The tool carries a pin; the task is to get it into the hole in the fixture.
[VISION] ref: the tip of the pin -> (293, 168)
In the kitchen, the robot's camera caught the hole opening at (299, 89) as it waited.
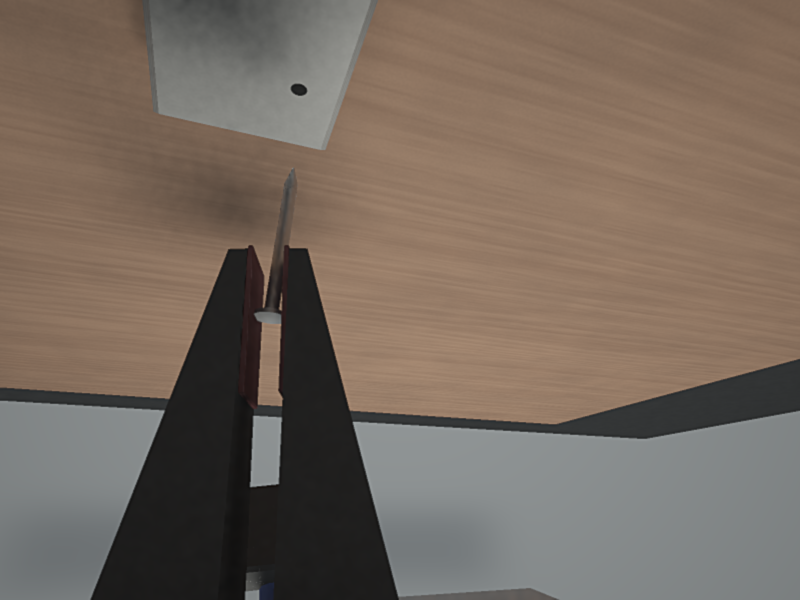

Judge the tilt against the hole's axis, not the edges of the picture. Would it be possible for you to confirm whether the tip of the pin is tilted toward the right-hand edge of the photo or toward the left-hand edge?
It is tilted toward the right-hand edge.
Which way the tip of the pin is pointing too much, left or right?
It points too much to the right.
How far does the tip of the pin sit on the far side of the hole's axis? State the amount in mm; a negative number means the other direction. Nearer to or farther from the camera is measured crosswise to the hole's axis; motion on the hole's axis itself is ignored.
3.4
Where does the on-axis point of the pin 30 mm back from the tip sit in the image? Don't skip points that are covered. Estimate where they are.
(276, 280)
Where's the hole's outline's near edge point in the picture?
(299, 83)
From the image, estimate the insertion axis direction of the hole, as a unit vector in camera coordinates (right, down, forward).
[0.00, -0.92, 0.39]
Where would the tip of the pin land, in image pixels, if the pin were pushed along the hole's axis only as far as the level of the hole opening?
(300, 99)
